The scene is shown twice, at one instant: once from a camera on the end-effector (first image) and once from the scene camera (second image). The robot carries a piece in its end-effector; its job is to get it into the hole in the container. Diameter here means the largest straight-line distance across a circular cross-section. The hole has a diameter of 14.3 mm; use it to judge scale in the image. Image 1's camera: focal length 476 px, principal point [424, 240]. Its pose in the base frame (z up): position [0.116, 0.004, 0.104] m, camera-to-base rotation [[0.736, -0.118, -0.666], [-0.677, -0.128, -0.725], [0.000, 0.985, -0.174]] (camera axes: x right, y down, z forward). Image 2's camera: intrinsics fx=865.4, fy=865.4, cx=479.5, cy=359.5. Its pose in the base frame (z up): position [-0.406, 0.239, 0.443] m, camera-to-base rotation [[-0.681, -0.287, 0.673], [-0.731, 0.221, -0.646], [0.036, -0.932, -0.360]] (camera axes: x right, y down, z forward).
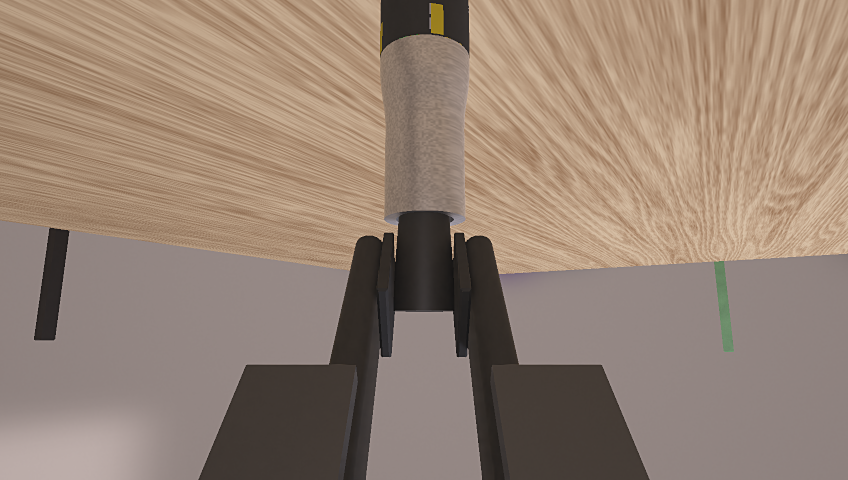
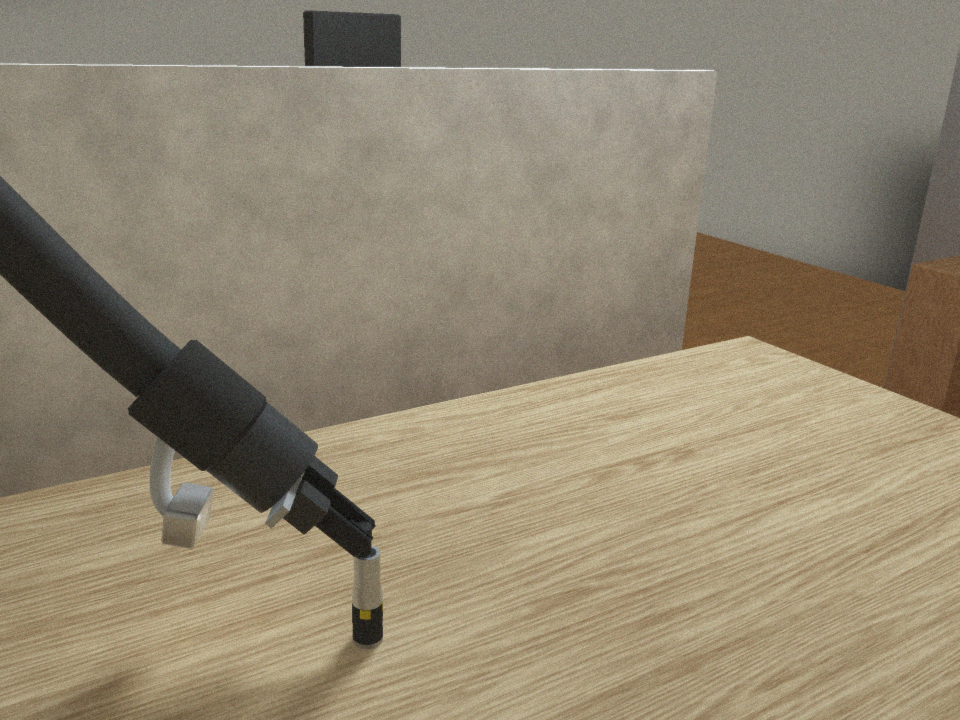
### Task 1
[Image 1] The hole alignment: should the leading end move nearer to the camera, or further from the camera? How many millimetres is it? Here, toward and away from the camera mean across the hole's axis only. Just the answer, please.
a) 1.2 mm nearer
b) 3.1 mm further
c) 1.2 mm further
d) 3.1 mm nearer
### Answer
b
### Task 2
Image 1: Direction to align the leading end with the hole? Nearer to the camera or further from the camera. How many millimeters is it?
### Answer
3.1 mm further
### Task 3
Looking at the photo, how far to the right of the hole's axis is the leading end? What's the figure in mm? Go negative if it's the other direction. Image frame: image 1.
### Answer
-0.2
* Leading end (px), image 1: [424, 217]
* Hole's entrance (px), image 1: [424, 219]
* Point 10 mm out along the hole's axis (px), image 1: [424, 260]
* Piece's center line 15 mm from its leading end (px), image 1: [424, 280]
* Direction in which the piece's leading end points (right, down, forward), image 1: [0.00, -0.98, 0.17]
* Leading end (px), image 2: [362, 552]
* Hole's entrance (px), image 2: [366, 552]
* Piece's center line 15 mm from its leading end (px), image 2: [362, 534]
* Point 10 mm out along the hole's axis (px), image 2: [366, 540]
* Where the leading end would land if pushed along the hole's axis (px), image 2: [362, 552]
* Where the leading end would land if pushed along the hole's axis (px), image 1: [424, 217]
